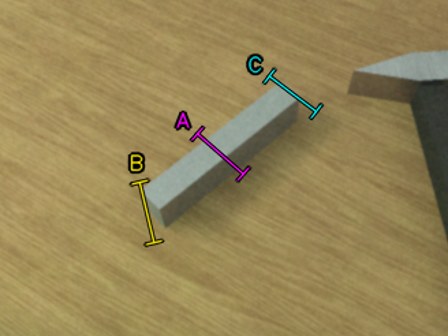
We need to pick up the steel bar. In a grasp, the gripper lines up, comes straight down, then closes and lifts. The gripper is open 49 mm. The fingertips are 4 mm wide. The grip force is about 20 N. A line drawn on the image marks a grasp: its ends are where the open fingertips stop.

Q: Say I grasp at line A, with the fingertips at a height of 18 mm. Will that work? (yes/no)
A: yes
